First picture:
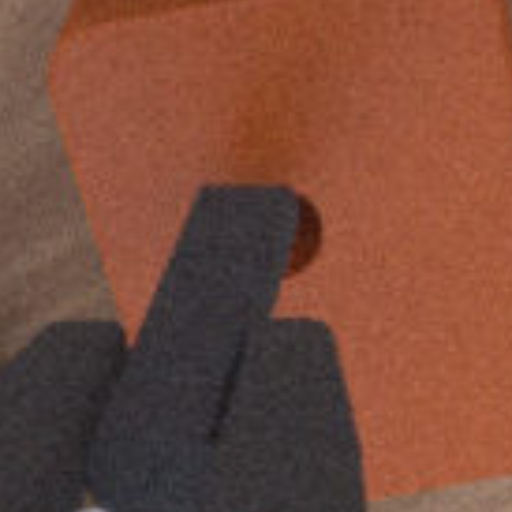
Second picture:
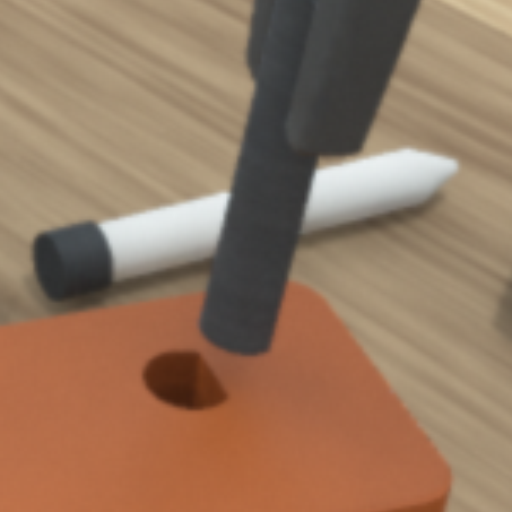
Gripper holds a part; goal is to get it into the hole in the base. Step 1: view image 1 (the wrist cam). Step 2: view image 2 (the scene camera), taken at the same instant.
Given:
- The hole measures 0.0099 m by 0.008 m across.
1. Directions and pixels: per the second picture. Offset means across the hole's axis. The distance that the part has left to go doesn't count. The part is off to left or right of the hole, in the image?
Right

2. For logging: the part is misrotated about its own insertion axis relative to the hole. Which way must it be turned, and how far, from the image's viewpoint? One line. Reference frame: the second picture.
counterclockwise 9 degrees

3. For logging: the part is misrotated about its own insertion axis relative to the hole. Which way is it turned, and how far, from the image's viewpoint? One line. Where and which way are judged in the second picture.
clockwise 9 degrees

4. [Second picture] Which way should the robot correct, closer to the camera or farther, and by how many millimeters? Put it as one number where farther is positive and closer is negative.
-2.5 mm

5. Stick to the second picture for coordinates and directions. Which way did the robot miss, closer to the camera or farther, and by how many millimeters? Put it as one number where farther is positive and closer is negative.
+2.5 mm

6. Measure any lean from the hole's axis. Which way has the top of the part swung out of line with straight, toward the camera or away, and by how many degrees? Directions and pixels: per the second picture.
Away from the camera, 5°

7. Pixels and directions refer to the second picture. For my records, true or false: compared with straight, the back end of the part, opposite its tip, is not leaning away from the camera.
False

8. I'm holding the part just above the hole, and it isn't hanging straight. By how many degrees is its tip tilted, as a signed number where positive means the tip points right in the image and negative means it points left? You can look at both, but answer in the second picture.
-5°

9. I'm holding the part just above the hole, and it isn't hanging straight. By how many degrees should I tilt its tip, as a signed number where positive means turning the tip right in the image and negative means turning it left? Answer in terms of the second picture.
5°
